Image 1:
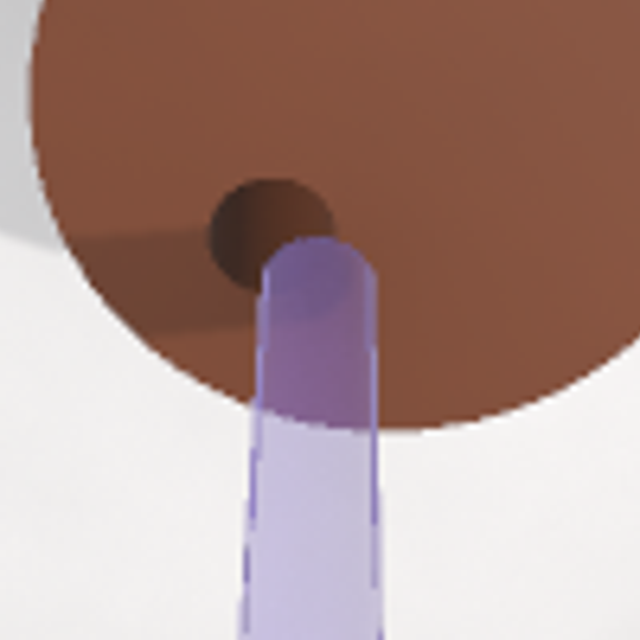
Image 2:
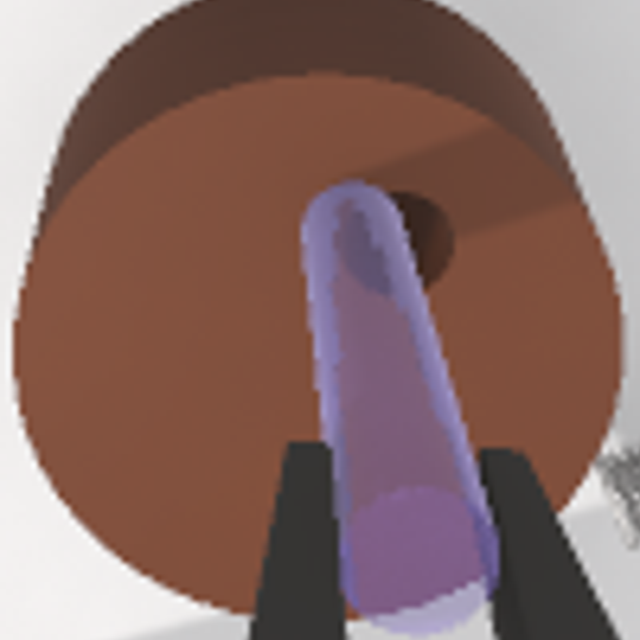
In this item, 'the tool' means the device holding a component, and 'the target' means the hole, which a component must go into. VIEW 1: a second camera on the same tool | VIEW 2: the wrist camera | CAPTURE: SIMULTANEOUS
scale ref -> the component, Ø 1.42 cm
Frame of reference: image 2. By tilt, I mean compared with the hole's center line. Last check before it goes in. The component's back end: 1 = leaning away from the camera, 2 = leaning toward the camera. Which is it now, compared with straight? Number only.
2

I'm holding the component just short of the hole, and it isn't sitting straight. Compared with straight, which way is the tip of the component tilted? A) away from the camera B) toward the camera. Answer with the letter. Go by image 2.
A

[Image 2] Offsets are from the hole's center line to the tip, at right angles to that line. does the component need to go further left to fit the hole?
no

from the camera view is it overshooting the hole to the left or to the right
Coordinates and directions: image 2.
to the left

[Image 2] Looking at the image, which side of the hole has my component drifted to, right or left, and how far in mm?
Left, 6.2 mm

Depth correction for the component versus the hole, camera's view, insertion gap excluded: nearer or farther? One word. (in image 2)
farther

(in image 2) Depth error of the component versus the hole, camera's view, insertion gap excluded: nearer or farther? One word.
nearer

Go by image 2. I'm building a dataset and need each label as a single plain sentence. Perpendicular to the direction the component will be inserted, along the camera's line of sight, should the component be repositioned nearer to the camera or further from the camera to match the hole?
It should be repositioned further from the camera.
